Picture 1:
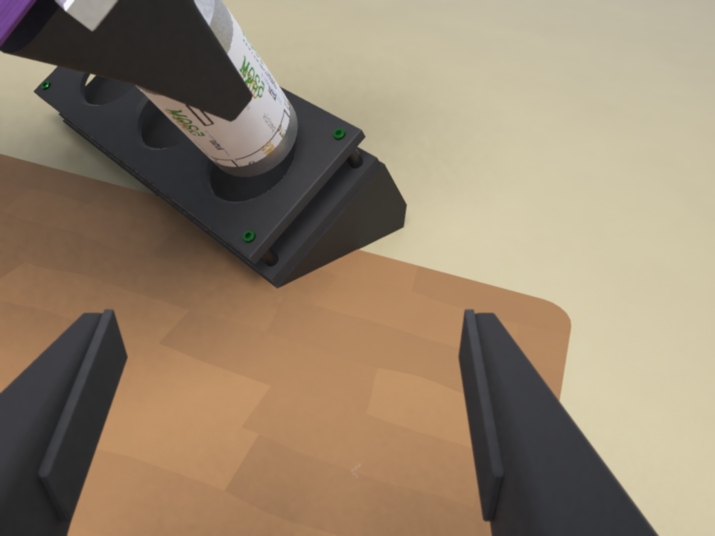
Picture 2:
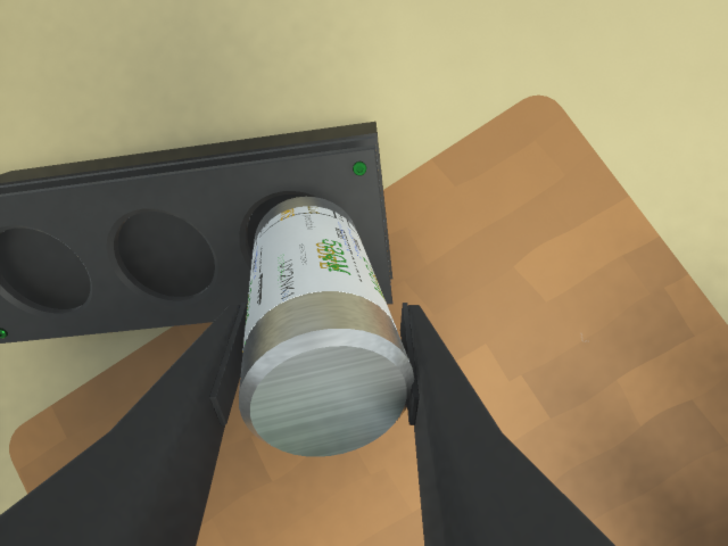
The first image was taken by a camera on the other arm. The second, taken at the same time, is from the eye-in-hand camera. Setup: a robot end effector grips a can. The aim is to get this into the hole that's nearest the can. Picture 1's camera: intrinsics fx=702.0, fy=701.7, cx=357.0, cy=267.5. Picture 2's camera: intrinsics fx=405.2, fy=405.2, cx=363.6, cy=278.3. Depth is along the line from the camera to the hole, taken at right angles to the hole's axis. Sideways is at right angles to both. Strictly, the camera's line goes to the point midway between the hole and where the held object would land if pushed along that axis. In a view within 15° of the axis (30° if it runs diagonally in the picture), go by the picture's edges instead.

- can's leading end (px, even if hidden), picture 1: x=254, y=135
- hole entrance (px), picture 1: x=247, y=156
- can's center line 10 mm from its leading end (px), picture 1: x=242, y=121
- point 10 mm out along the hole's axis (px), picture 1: x=233, y=139
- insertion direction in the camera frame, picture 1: [0.34, 0.45, 0.82]
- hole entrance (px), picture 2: x=295, y=245
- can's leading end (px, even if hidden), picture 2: x=306, y=242
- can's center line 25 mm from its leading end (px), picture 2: x=313, y=284
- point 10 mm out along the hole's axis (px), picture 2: x=290, y=258
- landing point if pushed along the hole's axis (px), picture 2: x=311, y=230
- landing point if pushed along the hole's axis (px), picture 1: x=268, y=153
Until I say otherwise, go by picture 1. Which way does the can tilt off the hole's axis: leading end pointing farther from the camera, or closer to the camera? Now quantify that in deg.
12 degrees farther
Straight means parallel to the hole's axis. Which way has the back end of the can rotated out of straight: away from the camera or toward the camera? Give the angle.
Toward the camera, 12°
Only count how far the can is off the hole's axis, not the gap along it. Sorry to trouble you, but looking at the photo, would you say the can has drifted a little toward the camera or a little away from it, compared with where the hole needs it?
toward
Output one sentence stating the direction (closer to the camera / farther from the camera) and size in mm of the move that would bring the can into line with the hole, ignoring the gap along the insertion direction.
Move it 5.2 mm farther from the camera.
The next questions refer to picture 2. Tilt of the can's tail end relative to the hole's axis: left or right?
right
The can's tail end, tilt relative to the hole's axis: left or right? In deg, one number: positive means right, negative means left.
12
